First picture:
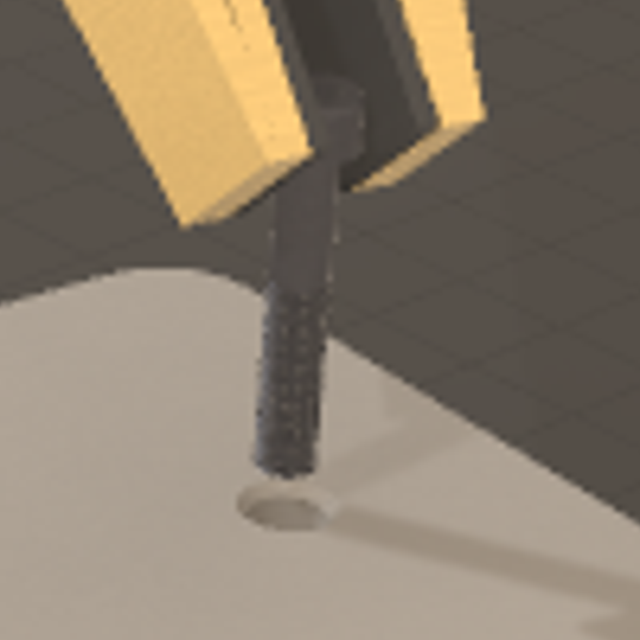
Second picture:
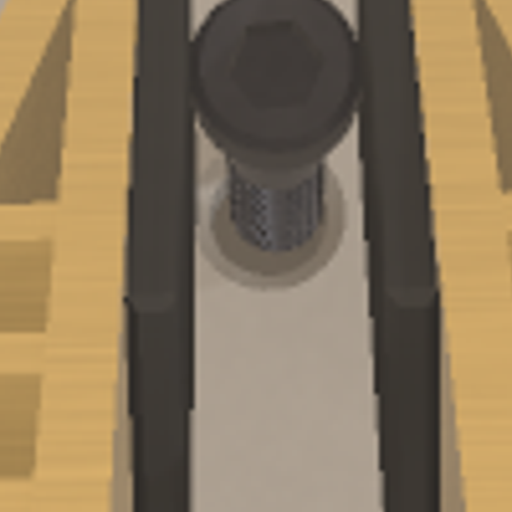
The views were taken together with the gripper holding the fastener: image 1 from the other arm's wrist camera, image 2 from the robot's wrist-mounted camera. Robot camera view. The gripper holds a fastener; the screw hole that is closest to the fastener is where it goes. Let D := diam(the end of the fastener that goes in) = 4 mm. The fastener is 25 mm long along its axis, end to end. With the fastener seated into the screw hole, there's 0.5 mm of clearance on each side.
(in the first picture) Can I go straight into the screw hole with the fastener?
Yes. It's lined up and straight, so slide it straight in.
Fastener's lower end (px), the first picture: (284, 464)
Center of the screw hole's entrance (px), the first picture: (289, 505)
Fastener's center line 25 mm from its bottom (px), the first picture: (313, 89)
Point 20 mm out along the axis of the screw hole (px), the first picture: (313, 211)
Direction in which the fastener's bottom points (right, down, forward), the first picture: [-0.08, 0.84, 0.53]
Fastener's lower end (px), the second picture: (276, 207)
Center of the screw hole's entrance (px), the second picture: (268, 213)
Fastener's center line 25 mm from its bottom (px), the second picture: (275, 64)
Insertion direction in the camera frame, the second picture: [0.04, 0.35, 0.94]
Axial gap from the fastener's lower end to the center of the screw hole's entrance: 0.0028 m
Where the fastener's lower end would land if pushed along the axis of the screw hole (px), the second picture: (276, 220)
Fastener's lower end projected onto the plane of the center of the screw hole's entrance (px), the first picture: (281, 504)
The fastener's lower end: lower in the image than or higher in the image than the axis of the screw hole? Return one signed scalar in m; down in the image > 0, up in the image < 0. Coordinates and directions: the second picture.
0.0003
